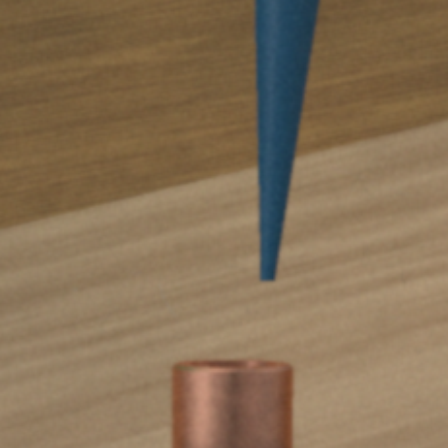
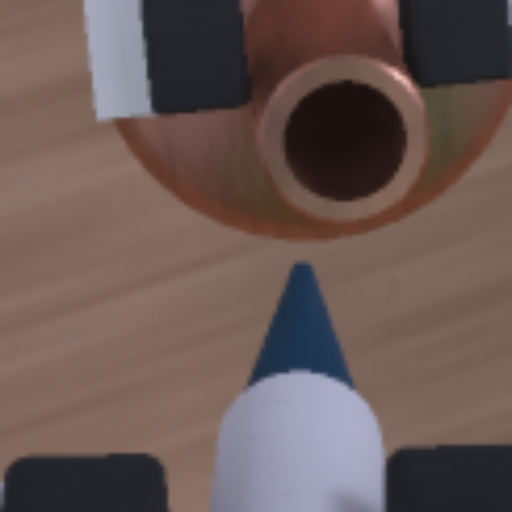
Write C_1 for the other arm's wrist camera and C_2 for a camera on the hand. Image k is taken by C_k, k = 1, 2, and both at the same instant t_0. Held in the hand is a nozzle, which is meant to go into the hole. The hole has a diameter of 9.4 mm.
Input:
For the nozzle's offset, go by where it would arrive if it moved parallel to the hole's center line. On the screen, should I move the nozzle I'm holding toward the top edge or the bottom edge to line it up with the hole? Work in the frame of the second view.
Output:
top
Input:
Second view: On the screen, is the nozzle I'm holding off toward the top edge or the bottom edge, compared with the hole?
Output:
bottom
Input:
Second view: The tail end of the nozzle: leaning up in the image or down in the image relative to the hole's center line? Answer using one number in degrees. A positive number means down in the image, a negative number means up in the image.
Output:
0
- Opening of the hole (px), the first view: (232, 363)
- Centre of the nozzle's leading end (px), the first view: (267, 281)
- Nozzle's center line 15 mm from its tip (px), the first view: (276, 148)
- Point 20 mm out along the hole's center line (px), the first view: (233, 177)
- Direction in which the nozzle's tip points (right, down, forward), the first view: [-0.06, 0.99, 0.10]
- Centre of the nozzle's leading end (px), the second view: (302, 272)
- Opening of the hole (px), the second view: (344, 141)
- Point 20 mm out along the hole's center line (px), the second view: (366, 207)
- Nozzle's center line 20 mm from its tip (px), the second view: (301, 354)
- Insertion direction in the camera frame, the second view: [0.00, -0.26, 0.97]
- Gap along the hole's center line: 8.9 mm
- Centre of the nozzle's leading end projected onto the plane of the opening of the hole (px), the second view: (295, 241)
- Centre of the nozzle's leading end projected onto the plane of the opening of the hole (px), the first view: (267, 358)
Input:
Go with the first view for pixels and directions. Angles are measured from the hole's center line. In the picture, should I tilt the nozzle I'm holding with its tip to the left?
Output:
No
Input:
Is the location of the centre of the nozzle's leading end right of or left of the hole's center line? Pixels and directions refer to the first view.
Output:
Right
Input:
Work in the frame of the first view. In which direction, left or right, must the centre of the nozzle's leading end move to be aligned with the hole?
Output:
Left
